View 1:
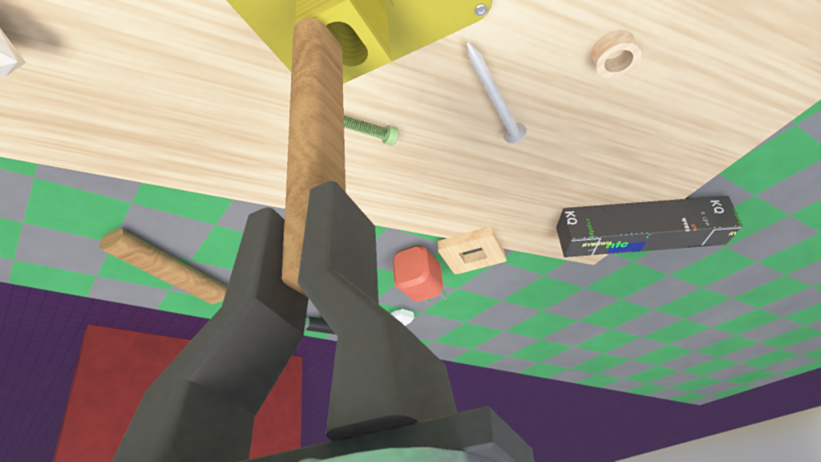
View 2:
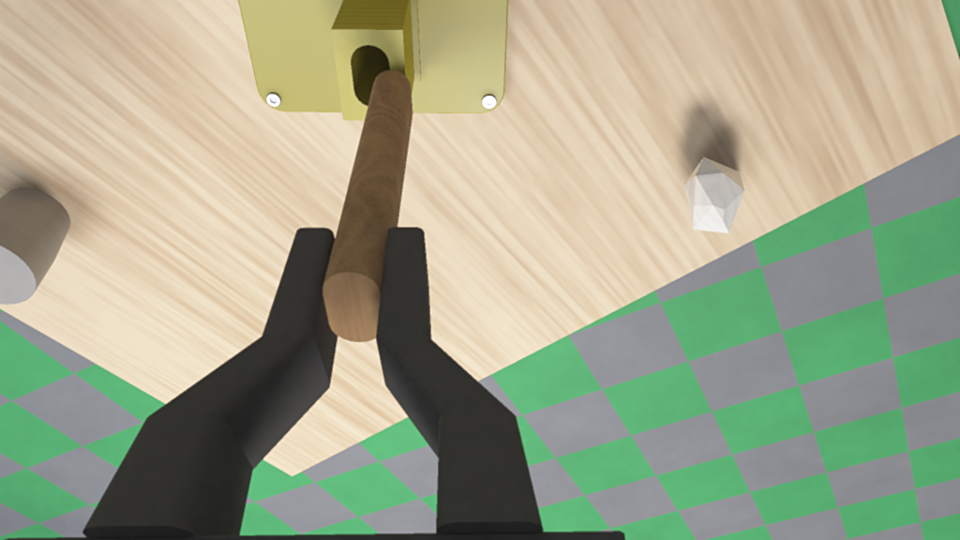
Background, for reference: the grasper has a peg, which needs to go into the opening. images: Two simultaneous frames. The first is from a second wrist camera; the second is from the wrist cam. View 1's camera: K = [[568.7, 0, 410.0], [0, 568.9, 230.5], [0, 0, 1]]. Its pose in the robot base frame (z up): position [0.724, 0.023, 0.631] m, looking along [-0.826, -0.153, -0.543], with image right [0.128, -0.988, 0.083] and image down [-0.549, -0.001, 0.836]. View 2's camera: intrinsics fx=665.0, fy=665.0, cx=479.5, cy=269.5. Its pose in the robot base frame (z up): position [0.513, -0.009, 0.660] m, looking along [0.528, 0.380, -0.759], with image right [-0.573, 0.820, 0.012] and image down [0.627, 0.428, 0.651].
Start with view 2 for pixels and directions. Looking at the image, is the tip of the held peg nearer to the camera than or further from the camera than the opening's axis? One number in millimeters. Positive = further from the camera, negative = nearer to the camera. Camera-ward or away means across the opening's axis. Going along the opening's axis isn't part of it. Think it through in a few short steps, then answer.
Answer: View 2: tip at (393, 100), opening at (371, 77)
View 1: tip at (318, 41), opening at (345, 44)
Let g be the gap along the axis, d the offset away from view 2's camera, and s the offset to the right in view 2
s ≈ 7.8 mm
In view 2 it looks 4.6 mm out along the axis: 0.43 g + 0.9 d - 0.04 s = 4.6
In view 1 it looks -1.0 mm out along the axis: 0.63 g - 0.75 d + 0.2 s = -1.0
Solving: g = 1.6 mm, d = 4.7 mm
Answer: +4.7

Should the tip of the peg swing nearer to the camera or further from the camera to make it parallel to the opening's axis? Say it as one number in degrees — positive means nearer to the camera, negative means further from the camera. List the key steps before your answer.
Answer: Tip at (393, 100)
50 mm back along its center line: (375, 195)
If it were straight, that would be at (375, 195)
The difference has a component of 0.0 px nearer to the camera
At about 3.4 px/mm, that's 0.0 / 3.4 = 0.0 mm
Its tail end leans asin(0.0 / 50) = 0° that way
Answer: 0
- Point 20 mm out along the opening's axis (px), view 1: (346, 86)
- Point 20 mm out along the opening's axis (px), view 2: (363, 108)
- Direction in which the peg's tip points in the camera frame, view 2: [-0.01, -0.65, 0.76]
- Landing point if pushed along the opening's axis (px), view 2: (394, 98)
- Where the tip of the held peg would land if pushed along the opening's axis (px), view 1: (318, 38)

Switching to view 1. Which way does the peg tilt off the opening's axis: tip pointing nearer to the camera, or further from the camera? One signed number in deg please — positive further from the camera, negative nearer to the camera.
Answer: 0
